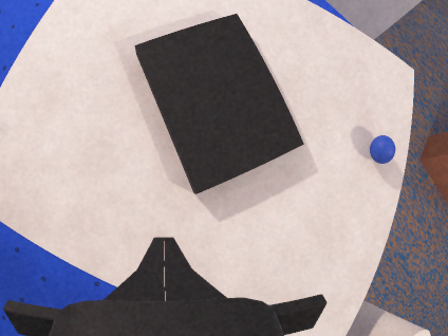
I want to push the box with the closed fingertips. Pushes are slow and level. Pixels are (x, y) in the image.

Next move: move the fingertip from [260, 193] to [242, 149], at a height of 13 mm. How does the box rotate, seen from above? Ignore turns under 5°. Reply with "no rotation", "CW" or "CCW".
no rotation
